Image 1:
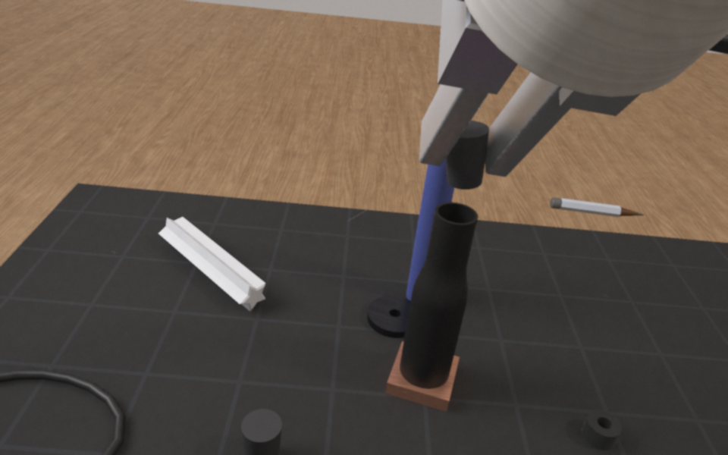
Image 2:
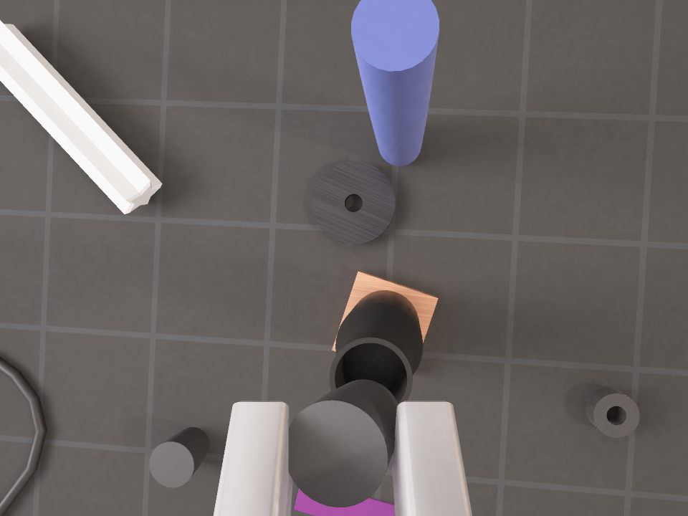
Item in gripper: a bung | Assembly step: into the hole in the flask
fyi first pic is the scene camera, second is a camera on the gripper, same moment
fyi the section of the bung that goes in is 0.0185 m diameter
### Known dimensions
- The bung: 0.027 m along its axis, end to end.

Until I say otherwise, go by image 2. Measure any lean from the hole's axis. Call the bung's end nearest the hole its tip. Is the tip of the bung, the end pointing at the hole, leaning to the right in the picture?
Yes

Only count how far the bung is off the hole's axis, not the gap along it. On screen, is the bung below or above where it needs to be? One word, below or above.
below
